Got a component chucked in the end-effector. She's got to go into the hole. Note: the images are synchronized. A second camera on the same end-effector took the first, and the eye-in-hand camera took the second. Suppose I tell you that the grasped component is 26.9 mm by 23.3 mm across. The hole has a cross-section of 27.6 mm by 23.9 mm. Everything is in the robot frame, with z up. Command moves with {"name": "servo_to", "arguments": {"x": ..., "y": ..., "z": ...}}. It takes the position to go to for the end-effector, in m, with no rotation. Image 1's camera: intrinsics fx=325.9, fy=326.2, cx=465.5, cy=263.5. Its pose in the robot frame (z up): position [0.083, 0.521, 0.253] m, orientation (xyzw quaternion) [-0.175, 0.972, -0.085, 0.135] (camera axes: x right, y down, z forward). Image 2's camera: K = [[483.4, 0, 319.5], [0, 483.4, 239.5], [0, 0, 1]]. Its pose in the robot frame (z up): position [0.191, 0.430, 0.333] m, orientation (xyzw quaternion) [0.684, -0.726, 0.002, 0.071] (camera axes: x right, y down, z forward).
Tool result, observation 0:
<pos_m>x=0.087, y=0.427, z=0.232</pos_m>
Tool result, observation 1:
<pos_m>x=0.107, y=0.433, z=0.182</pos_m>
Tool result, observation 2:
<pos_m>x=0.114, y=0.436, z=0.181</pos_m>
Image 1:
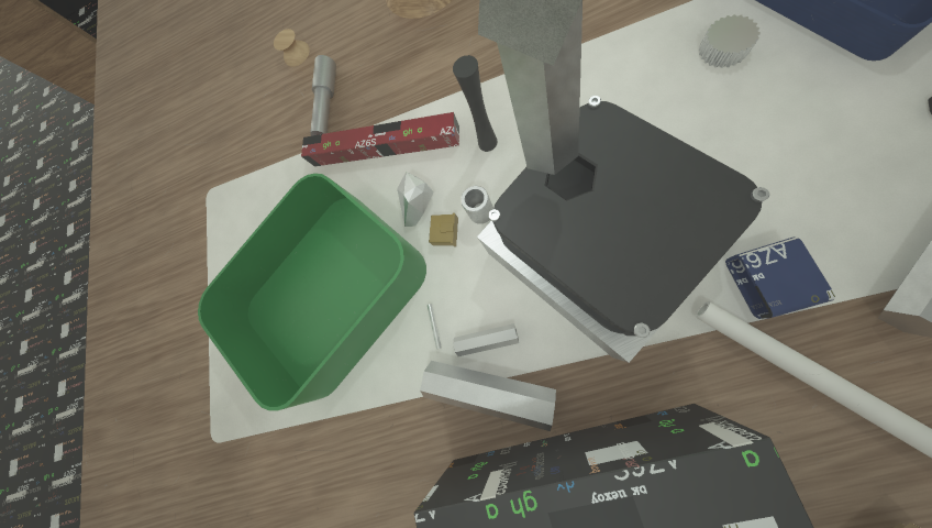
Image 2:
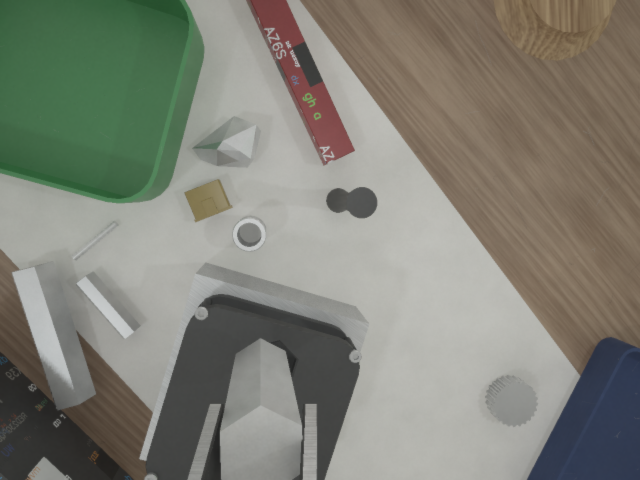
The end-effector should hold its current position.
{"name": "servo_to", "arguments": {"x": 0.114, "y": 0.436, "z": 0.181}}
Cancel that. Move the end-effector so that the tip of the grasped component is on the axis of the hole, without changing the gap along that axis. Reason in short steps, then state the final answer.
Now at x=0.114, y=0.436, z=0.181
Move by x=-0.011, y=-0.004, z=0.000
x: 0.114 - 0.011 = 0.103
y: 0.436 - 0.004 = 0.432
z: 0.181 + 0.000 = 0.181
So: {"name": "servo_to", "arguments": {"x": 0.103, "y": 0.432, "z": 0.181}}
